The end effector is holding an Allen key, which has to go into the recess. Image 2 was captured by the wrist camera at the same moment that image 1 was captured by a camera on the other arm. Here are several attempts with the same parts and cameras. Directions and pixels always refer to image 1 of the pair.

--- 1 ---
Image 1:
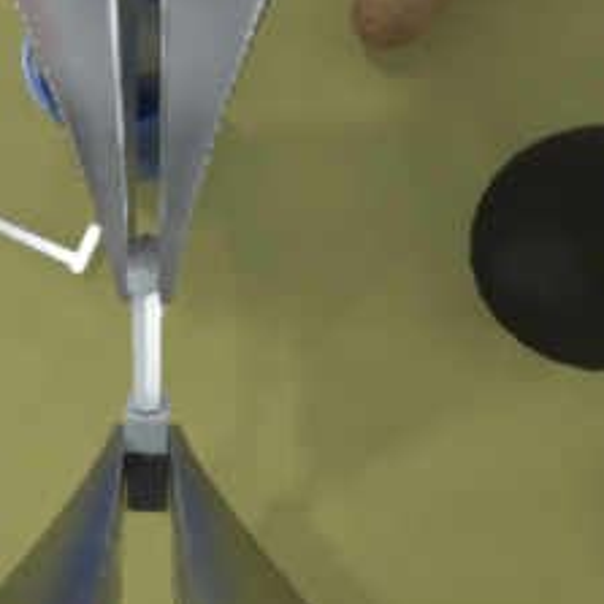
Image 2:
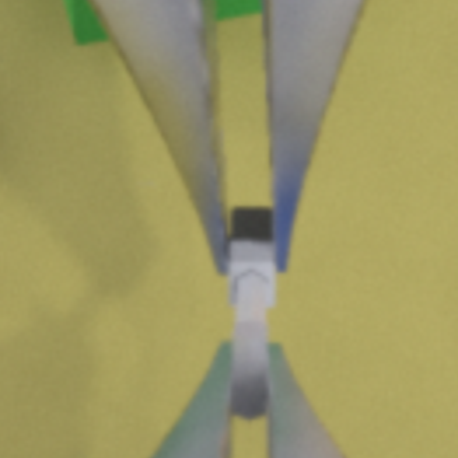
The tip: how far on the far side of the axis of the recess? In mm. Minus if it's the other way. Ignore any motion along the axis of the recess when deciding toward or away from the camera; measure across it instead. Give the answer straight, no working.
-0.2

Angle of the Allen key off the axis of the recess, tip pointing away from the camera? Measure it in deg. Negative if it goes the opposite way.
0.5

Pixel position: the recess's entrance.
(147, 406)

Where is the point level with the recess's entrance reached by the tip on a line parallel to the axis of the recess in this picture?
(147, 406)

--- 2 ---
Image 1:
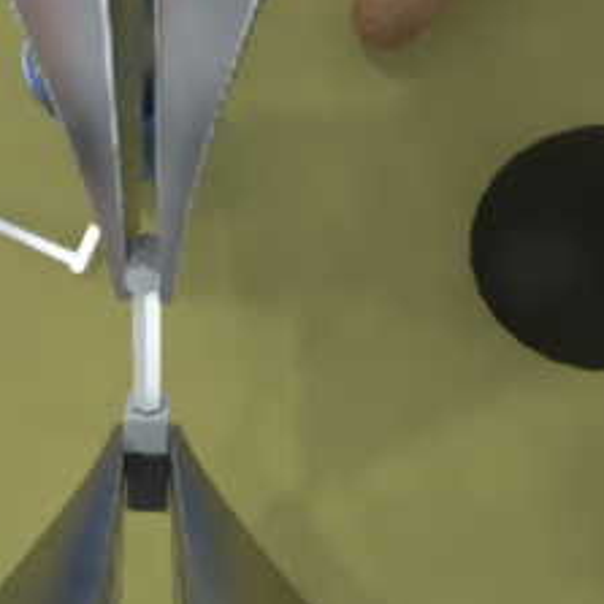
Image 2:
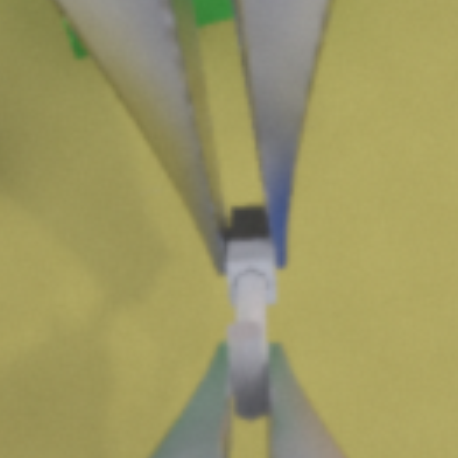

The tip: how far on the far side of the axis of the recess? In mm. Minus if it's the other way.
0.0

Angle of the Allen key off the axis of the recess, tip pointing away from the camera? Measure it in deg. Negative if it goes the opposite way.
0.0

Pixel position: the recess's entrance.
(147, 406)

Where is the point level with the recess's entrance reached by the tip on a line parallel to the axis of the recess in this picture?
(147, 406)

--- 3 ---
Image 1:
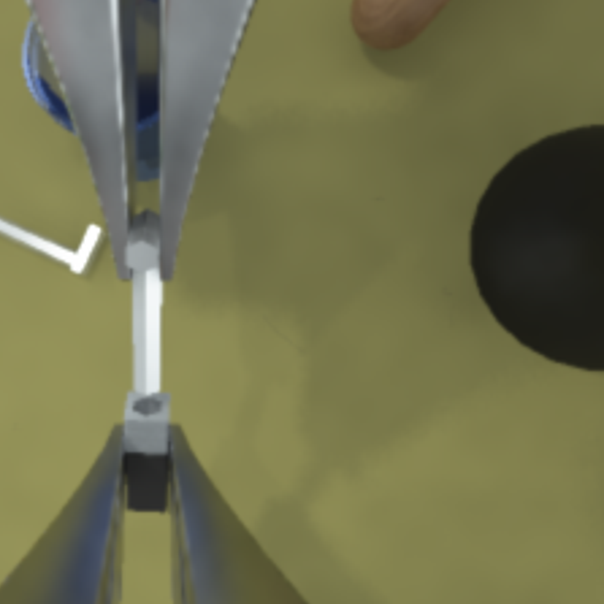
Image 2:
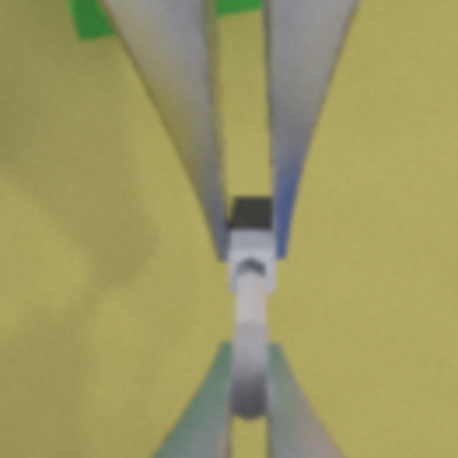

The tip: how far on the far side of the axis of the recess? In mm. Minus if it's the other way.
0.0

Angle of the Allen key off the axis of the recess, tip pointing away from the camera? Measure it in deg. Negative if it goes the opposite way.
0.0

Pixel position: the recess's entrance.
(147, 406)

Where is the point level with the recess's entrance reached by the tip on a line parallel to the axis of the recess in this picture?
(147, 406)

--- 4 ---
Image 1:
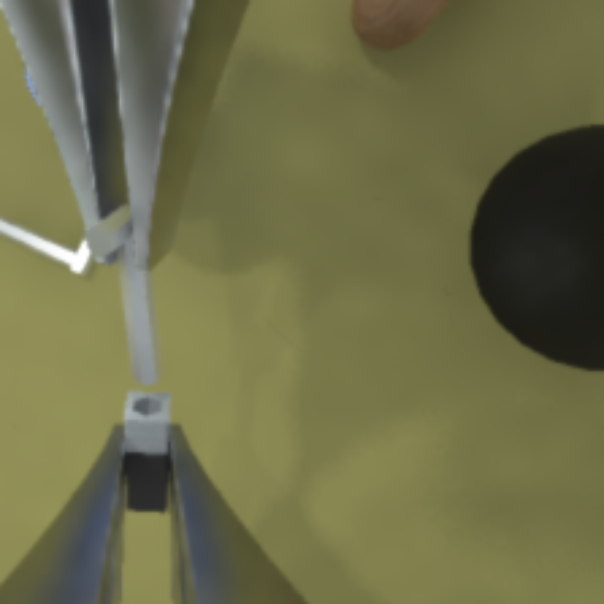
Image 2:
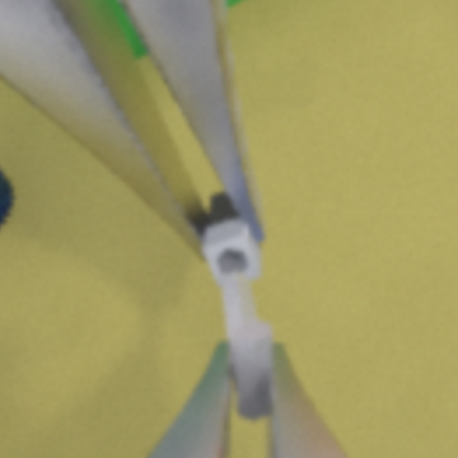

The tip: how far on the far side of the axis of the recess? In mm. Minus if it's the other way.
1.5

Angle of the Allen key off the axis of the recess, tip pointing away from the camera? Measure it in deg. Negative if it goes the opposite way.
-2.4

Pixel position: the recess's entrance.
(147, 406)

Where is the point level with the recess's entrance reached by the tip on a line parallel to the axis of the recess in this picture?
(147, 401)

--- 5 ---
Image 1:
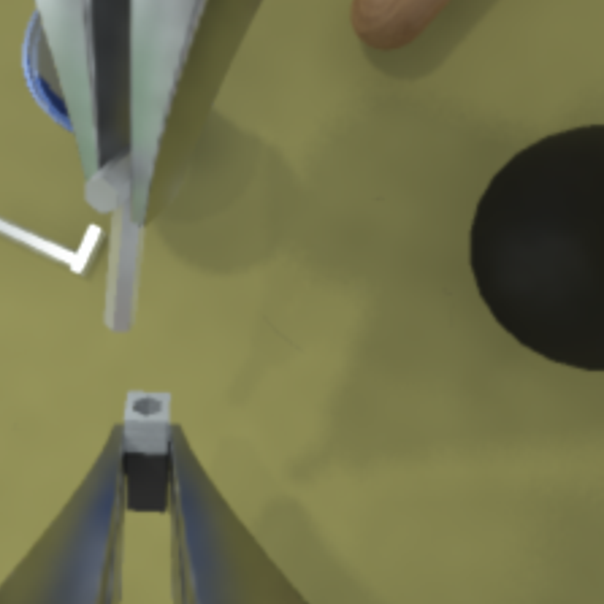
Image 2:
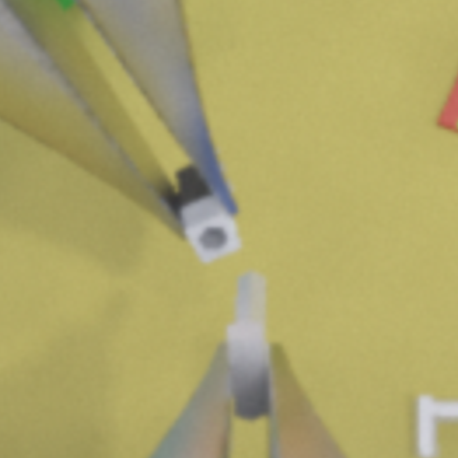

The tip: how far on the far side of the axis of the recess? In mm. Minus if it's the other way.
0.4

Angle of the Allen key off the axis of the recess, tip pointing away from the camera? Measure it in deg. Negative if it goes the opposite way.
10.8

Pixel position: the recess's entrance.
(147, 406)

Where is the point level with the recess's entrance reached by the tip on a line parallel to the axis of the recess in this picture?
(121, 405)

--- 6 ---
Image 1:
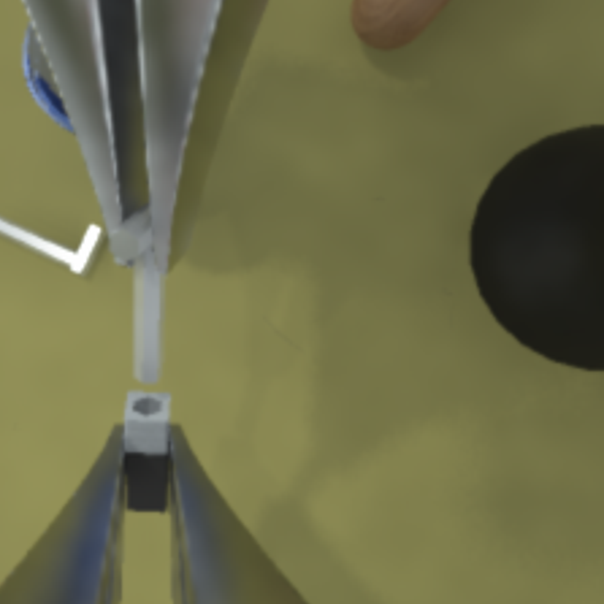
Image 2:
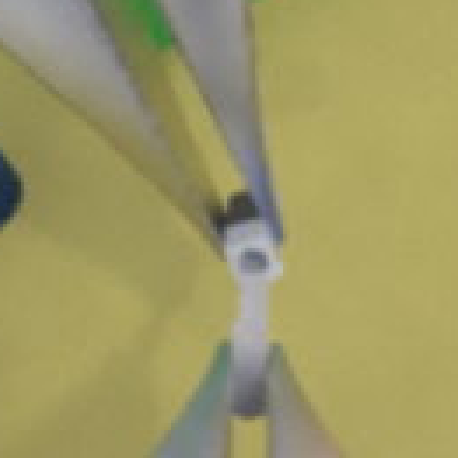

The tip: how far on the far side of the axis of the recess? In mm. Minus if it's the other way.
1.5

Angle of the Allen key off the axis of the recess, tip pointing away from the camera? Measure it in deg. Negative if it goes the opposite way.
1.4

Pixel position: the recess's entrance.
(147, 406)

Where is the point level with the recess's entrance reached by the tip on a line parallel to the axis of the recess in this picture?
(148, 401)
